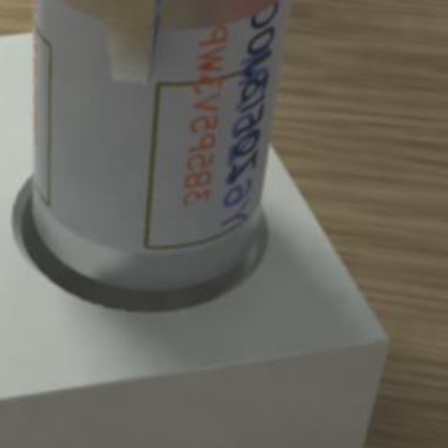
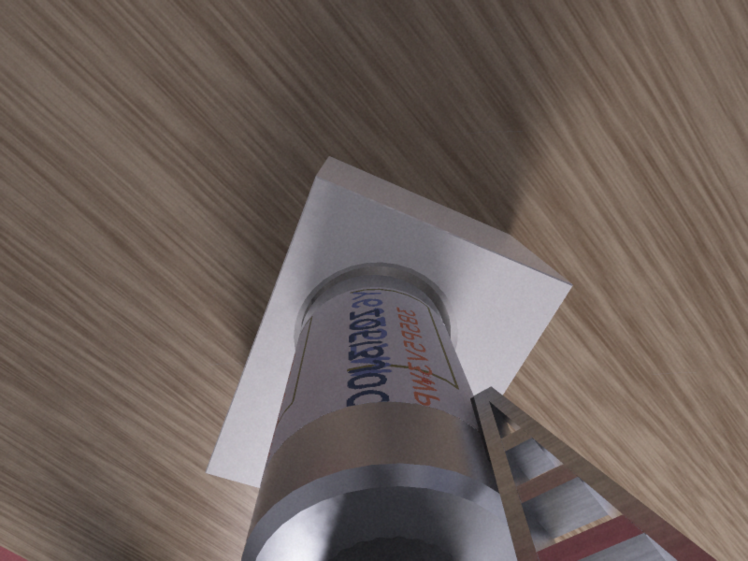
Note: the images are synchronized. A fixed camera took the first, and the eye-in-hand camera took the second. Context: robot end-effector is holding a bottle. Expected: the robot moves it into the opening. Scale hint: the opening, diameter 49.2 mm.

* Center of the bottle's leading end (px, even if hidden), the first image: (143, 217)
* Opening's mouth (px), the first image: (138, 219)
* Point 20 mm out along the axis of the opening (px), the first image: (143, 144)
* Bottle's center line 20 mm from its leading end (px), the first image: (149, 142)
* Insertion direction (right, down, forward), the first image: [0.04, 0.80, 0.60]
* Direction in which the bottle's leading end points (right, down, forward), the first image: [0.04, 0.80, 0.60]
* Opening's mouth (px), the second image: (376, 339)
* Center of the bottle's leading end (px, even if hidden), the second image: (372, 339)
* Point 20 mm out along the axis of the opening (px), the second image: (379, 375)
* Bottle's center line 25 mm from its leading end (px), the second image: (376, 385)
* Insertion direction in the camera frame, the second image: [-0.04, -0.37, 0.93]
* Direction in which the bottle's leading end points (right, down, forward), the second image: [-0.04, -0.37, 0.93]
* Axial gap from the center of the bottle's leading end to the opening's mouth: 0 mm
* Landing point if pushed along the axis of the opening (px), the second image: (372, 339)
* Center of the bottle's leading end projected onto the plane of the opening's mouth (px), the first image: (143, 218)
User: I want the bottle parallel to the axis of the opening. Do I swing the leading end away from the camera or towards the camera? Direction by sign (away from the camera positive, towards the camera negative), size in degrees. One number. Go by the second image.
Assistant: 0
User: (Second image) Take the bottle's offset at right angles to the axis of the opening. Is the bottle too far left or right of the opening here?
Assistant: left
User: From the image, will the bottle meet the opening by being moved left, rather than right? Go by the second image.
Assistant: No
